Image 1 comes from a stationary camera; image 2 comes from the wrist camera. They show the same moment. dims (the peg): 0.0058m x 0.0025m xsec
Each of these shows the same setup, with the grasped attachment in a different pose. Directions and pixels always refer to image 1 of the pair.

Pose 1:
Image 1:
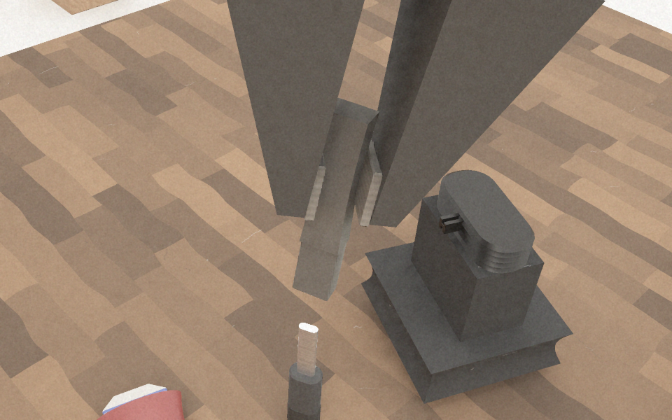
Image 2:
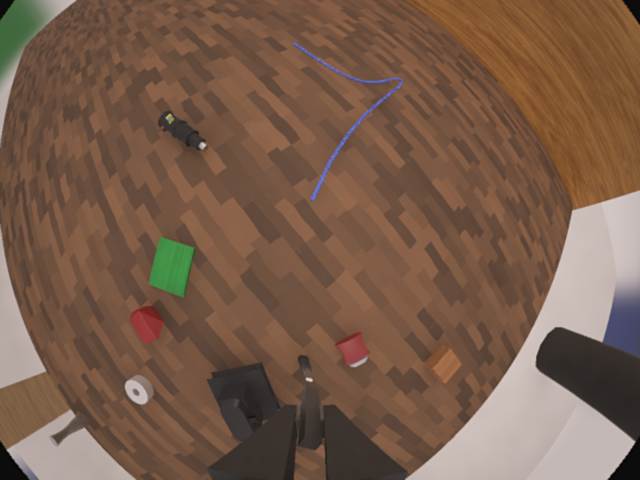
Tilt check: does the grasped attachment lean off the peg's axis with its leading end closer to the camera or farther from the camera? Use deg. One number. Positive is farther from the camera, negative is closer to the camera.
-9
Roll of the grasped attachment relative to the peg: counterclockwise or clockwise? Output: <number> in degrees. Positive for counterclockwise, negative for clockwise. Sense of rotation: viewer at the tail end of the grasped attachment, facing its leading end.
-2
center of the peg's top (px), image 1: [308, 327]
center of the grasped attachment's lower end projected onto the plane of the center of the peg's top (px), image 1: [311, 324]
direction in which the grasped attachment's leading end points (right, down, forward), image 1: [-0.18, 0.83, 0.53]

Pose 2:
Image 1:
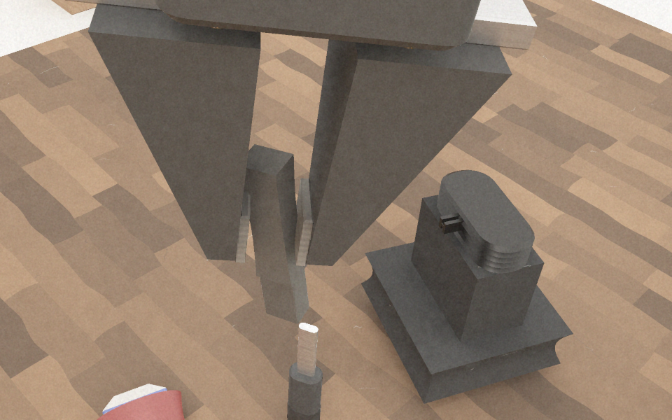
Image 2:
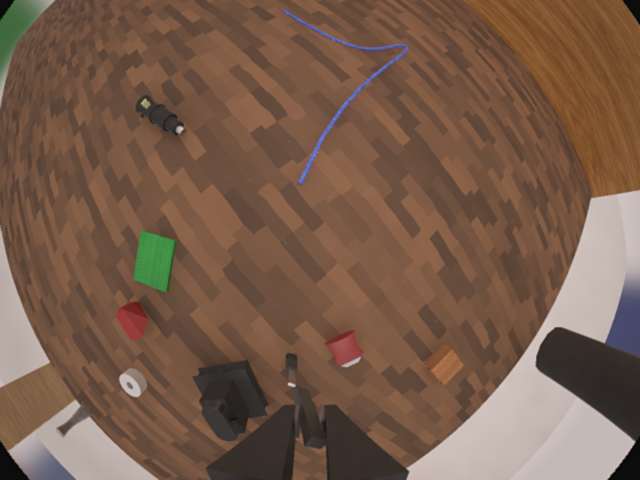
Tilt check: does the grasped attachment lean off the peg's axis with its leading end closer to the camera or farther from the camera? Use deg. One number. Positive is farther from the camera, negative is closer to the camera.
0
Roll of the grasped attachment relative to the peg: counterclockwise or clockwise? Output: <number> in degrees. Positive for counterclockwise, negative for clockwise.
-6
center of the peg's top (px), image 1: [308, 327]
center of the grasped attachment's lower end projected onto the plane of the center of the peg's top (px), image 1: [287, 321]
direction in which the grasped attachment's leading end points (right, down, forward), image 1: [0.06, 0.75, 0.66]

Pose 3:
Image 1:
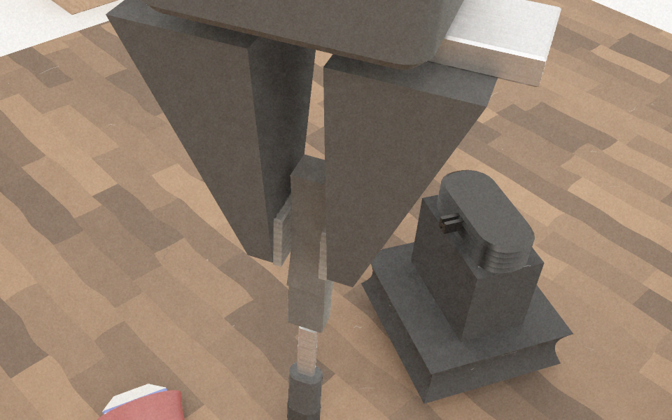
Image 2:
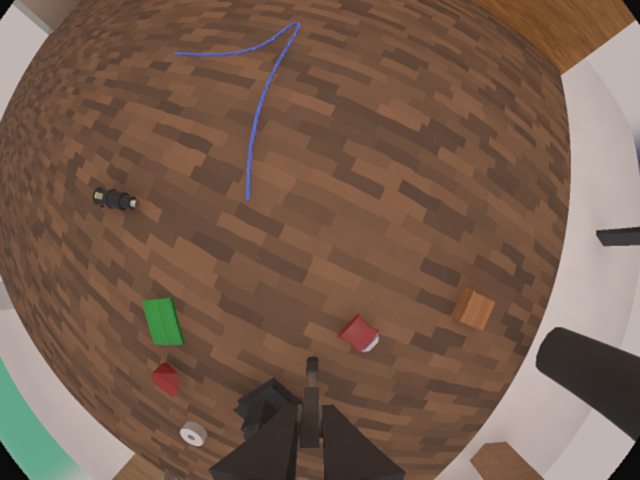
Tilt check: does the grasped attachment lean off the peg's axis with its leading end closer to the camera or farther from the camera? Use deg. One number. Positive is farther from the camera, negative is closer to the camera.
0
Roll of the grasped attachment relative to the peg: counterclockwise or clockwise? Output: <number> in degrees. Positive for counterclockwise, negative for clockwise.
0
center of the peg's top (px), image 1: [308, 327]
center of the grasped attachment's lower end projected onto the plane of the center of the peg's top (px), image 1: [308, 327]
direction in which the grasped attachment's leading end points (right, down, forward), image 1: [-0.07, 0.74, 0.66]

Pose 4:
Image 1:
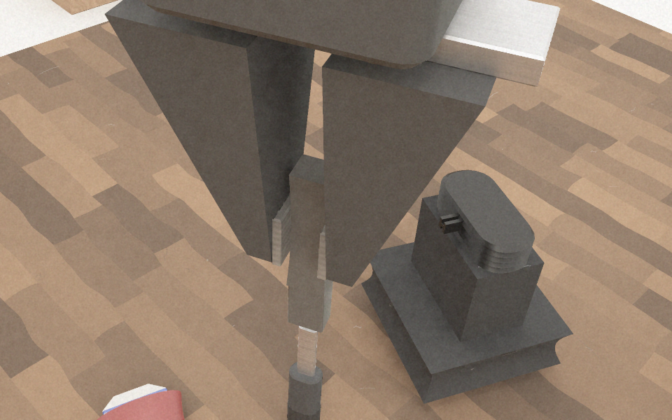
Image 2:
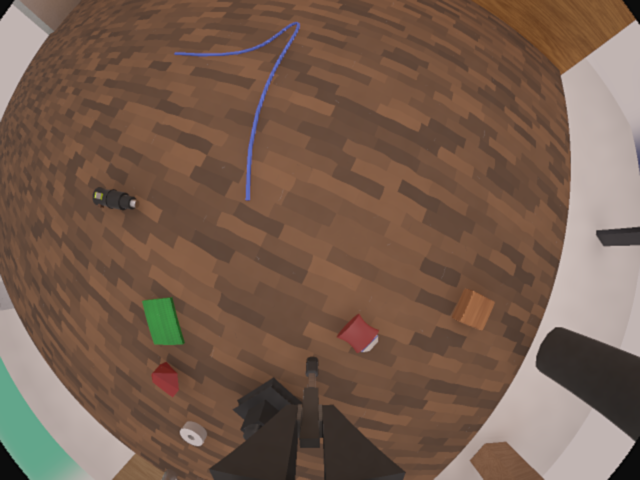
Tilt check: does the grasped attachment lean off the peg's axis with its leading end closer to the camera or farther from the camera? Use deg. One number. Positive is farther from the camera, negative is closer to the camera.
0
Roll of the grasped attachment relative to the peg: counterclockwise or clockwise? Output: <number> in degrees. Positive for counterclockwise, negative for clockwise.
0
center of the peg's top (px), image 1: [308, 327]
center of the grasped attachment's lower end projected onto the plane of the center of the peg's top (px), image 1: [308, 327]
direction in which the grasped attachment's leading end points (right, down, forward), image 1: [-0.06, 0.74, 0.66]

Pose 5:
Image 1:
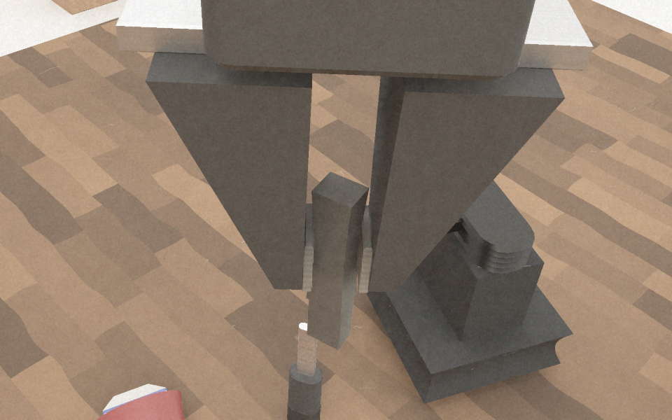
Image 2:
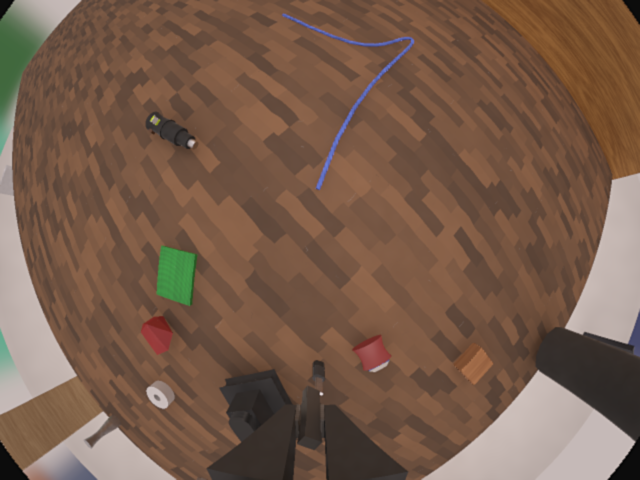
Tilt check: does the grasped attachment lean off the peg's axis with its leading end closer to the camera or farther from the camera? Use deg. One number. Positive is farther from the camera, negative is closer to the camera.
0
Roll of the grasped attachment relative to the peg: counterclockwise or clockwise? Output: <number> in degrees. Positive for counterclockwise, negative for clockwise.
-10
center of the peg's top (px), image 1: [308, 327]
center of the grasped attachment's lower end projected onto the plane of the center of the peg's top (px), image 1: [328, 334]
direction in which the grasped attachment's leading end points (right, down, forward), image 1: [-0.06, 0.74, 0.66]

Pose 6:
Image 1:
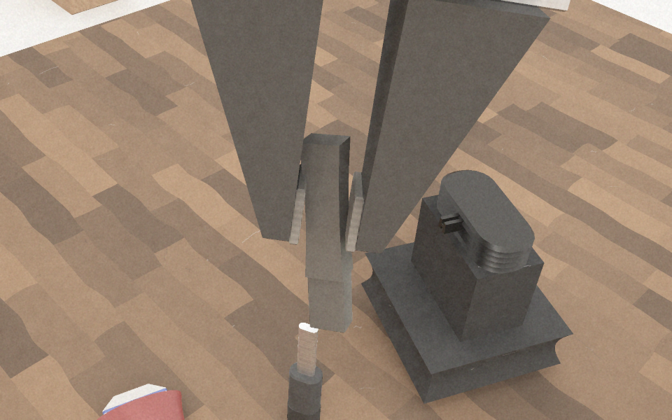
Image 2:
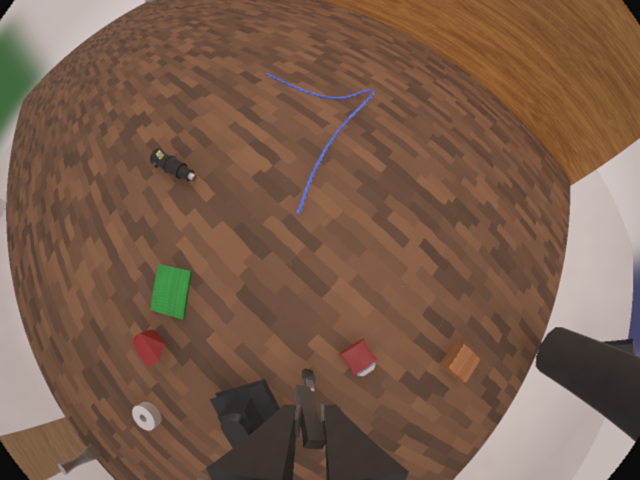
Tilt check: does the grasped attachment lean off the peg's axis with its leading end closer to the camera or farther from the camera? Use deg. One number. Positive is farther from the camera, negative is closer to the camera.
-19
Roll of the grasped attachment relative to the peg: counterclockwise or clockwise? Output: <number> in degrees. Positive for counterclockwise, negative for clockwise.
0
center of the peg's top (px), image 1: [308, 327]
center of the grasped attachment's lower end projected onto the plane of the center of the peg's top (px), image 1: [330, 334]
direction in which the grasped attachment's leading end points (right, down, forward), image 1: [0.03, 0.93, 0.38]
